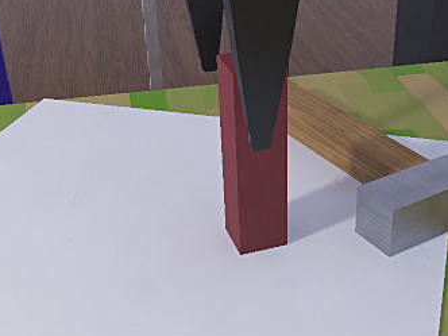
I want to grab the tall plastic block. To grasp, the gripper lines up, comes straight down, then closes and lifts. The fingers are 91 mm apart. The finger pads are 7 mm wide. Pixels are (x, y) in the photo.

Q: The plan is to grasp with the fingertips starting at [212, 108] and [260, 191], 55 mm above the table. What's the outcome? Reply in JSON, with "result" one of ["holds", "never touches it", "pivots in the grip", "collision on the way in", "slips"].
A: {"result": "holds"}
